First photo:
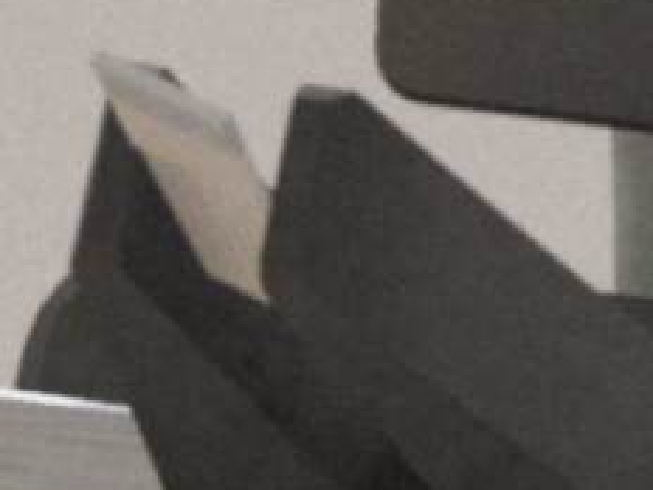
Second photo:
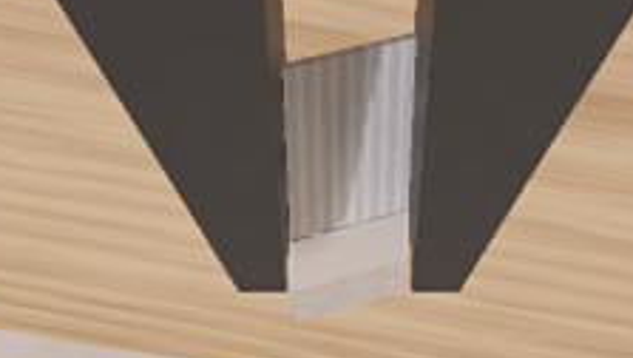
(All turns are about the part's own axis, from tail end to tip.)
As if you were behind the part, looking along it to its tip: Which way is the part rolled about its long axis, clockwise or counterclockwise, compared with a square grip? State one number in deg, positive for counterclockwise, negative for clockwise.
+20
